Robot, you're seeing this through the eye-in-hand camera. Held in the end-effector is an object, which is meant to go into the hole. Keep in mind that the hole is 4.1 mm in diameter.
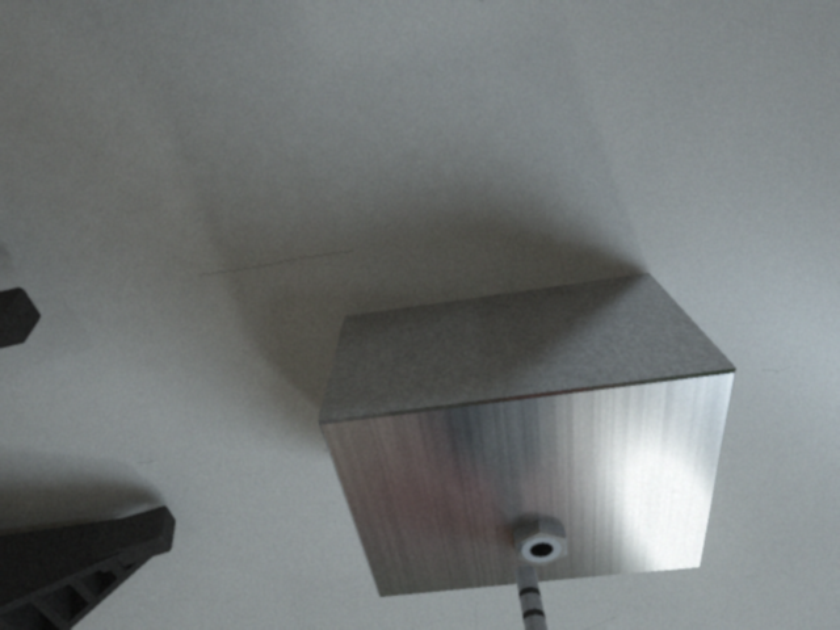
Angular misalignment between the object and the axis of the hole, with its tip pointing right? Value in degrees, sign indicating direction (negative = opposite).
0

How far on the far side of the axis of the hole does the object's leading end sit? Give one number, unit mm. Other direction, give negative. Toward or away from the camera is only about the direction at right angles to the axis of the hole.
1.6

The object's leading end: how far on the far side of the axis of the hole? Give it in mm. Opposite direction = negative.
1.6
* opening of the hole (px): [541, 549]
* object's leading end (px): [524, 569]
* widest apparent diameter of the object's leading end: 14 px
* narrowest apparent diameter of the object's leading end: 9 px
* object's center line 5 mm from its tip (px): [530, 598]
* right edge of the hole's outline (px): [553, 547]
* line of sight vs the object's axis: 57 degrees
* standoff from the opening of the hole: 2.0 mm
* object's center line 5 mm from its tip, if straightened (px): [530, 598]
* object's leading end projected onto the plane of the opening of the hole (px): [522, 558]
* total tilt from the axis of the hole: 0 degrees
